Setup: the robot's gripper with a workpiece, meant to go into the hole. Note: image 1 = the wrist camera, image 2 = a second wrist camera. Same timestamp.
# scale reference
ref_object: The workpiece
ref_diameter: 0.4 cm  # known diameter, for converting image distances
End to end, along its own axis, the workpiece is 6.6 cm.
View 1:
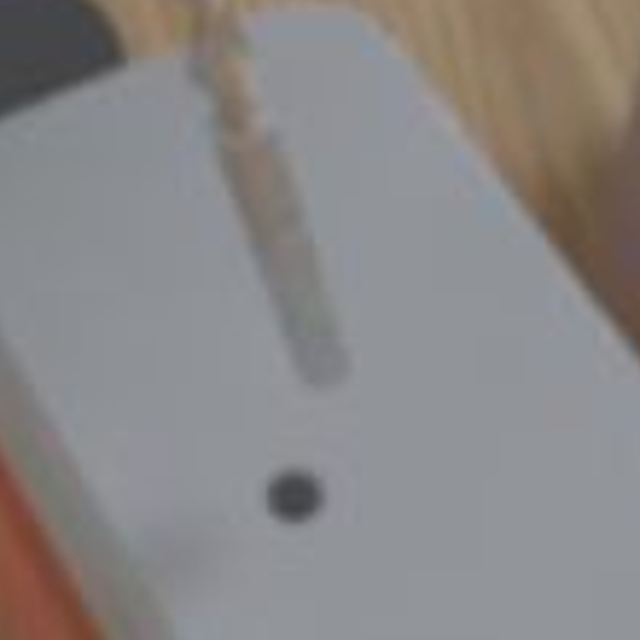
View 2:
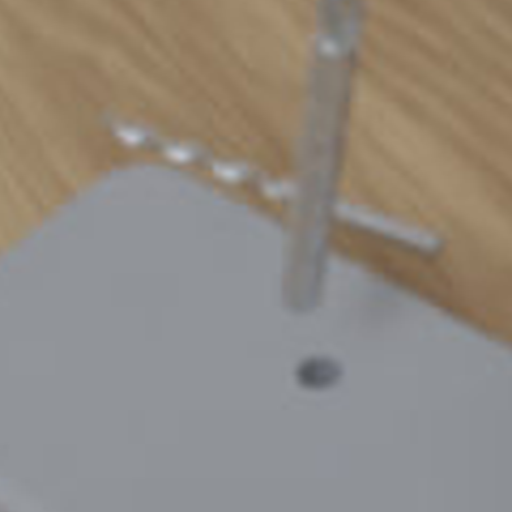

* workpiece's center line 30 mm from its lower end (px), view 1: [236, 112]
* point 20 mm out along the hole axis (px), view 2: [304, 229]
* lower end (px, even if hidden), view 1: [324, 368]
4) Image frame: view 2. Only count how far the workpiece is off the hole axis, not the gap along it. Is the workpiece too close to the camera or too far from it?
Too close
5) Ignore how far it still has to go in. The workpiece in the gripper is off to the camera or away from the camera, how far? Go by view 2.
To the camera, 3.2 mm.
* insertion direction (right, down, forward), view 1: [0.03, 0.52, 0.86]
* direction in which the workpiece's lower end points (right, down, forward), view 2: [-0.14, 0.75, 0.64]
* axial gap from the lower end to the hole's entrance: 13.7 mm
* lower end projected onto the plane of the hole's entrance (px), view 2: [310, 394]
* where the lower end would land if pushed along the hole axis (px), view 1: [320, 463]
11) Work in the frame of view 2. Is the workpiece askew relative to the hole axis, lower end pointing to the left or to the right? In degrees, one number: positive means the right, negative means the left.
-11
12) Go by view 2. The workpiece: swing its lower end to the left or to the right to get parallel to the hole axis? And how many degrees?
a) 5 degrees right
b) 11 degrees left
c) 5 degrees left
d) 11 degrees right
d
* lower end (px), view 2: [299, 301]
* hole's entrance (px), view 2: [320, 369]
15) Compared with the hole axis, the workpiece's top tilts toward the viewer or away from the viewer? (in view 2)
away
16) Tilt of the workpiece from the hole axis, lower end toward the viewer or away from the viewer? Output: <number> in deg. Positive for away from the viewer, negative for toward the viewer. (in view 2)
-4
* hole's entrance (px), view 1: [293, 494]
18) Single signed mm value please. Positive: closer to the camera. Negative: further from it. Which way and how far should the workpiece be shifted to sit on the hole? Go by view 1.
2.8
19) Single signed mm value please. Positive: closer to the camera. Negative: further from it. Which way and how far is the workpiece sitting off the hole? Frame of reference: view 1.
-2.8
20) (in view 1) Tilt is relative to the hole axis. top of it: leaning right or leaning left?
left
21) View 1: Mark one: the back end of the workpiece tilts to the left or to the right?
left
